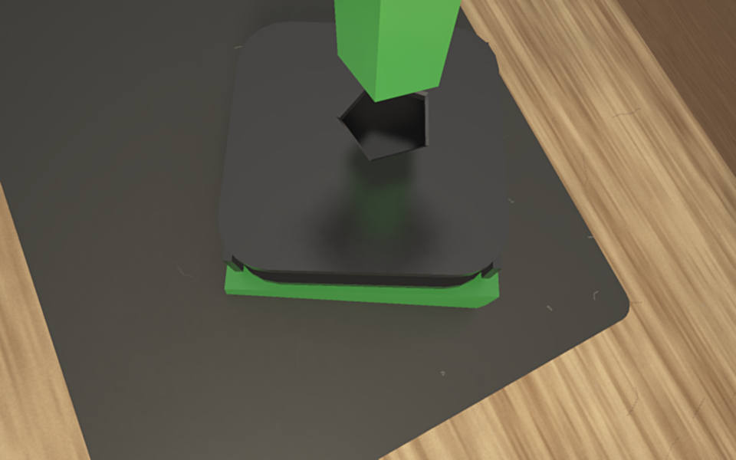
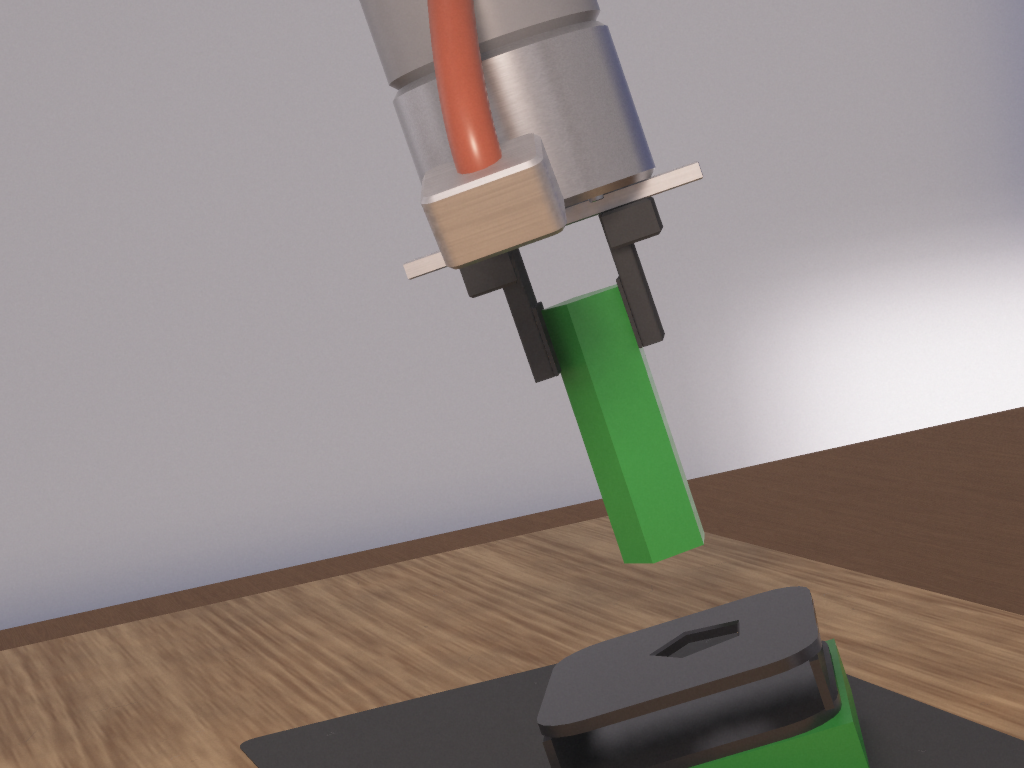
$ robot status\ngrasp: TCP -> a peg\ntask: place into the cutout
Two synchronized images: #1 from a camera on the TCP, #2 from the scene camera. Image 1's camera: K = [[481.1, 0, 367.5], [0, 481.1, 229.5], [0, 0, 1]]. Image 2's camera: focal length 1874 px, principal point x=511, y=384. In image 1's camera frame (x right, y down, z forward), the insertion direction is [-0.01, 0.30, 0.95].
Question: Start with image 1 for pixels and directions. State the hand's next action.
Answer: It's lined up and straight, so slide it straight in.
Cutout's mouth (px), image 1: x=387, y=117
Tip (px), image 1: x=393, y=56
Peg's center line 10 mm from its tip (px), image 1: x=395, y=32
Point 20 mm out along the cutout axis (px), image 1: x=390, y=84
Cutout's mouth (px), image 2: x=698, y=639
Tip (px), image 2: x=668, y=550
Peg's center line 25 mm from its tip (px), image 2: x=645, y=481
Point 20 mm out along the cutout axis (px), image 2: x=680, y=585
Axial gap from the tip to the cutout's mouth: 33.0 mm
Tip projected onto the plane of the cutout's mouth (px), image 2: x=698, y=639
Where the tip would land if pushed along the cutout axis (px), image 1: x=387, y=116
